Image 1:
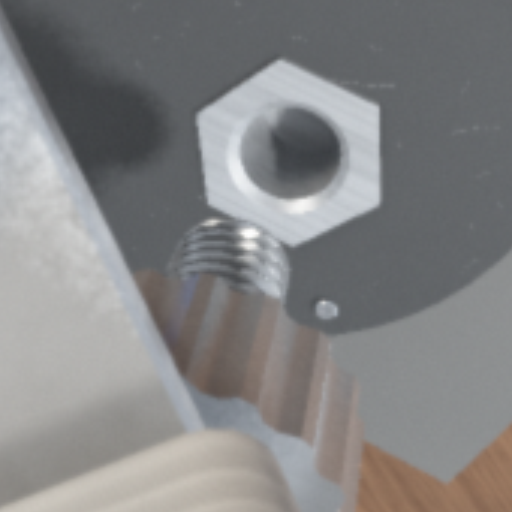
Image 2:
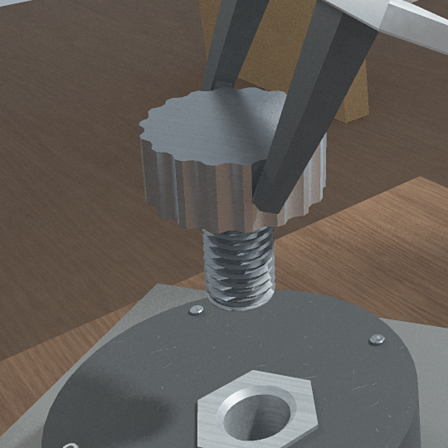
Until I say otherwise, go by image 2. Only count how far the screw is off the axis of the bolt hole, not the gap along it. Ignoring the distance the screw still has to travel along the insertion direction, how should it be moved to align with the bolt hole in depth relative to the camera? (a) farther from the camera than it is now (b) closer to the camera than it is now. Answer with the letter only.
b
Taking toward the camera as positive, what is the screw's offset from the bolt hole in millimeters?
-1.2 mm
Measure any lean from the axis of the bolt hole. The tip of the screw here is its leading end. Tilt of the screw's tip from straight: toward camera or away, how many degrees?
Away, 3.6°
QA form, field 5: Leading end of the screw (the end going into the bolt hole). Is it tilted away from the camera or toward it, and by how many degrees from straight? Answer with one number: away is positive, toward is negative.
3.6°
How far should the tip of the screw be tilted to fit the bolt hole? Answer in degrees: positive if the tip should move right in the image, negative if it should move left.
+4.8°
